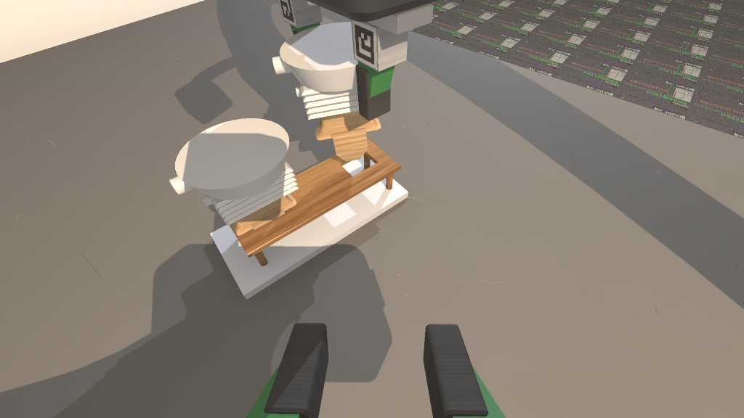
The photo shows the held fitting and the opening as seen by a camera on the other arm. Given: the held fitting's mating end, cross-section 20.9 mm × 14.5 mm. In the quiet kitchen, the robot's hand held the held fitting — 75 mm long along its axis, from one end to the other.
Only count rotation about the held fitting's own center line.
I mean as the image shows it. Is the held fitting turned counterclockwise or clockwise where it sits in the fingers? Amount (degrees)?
clockwise, 26.6 degrees

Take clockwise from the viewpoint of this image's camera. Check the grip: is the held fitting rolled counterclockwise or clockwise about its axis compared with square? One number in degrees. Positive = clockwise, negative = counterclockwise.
26.6

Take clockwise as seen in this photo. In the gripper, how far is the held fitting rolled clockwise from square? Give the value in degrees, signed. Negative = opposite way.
26.6

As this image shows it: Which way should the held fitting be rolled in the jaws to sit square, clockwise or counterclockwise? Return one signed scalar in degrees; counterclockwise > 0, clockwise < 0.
26.6
